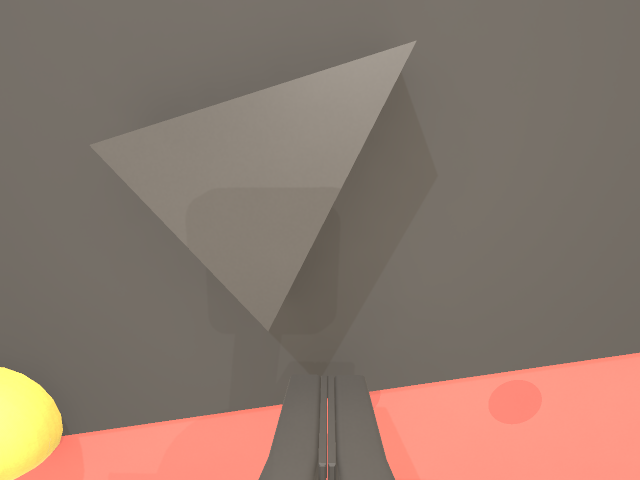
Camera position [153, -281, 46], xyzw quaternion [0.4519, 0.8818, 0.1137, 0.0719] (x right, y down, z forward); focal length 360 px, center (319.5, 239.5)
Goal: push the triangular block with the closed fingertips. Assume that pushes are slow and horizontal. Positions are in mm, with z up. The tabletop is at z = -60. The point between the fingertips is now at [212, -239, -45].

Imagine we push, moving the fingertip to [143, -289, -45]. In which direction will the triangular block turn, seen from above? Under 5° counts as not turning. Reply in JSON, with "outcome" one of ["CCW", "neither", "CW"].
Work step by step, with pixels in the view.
The push goes from [327, 395] to [325, 86].
In the view, it goes mostly up.
The center of mass is at [262, 178].
The push's line passes right of the center of mass.
Pushing up, right of the center of mass, turns it counterclockwise.
Answer: {"outcome": "CCW"}
